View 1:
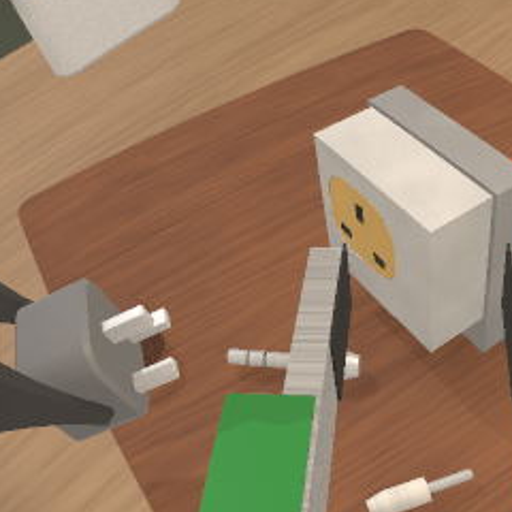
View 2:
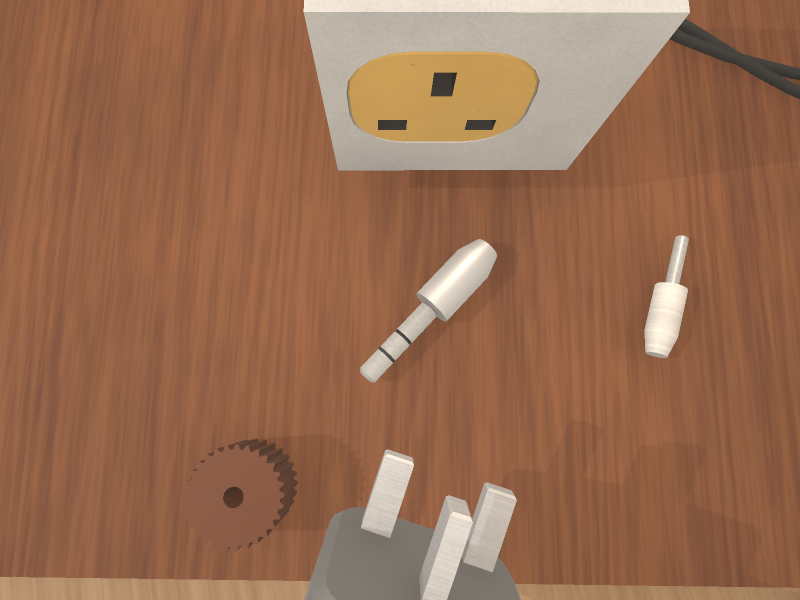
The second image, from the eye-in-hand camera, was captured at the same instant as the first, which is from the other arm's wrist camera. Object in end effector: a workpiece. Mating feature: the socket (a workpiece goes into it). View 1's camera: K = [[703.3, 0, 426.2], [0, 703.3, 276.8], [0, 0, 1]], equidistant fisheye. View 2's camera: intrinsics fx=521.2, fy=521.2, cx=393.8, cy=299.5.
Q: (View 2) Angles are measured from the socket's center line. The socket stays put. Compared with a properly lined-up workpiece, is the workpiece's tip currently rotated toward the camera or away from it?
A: The tip is rotated 10° toward the camera.
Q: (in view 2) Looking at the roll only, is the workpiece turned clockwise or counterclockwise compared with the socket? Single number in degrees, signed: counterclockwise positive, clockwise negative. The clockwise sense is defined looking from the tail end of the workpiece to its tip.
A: 0
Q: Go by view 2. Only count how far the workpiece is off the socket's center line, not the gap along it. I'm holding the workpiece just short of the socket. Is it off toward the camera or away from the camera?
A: It's off toward the camera.
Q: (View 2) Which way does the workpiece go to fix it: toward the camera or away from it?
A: Away from the camera, 7.2 mm.
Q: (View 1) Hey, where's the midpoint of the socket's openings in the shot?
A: x=360, y=228
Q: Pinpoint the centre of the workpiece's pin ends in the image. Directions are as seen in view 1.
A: x=159, y=327
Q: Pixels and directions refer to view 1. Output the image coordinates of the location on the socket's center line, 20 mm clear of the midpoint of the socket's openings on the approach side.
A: x=316, y=252
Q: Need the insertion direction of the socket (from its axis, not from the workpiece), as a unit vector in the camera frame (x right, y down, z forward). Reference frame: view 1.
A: [0.77, -0.48, 0.42]
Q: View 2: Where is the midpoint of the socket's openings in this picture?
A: x=439, y=104
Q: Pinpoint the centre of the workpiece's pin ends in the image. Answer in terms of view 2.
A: x=455, y=489
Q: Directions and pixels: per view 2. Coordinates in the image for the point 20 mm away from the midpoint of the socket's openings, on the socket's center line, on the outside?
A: x=442, y=185
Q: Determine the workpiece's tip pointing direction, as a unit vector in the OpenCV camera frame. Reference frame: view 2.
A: [0.31, -0.95, -0.02]
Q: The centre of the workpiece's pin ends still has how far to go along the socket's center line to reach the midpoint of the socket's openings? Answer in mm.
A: 84.1 mm
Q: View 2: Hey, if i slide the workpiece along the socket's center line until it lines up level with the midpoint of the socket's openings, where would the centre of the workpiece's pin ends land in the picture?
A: x=443, y=85
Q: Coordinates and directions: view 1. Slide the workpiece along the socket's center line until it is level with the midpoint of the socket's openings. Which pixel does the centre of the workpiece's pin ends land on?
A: x=359, y=214
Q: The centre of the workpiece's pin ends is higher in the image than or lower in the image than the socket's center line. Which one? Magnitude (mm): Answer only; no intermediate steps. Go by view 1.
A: Higher, 4.8 mm
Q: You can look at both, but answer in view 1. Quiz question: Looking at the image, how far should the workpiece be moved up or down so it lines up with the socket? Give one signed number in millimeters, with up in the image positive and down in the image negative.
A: -4.8 mm
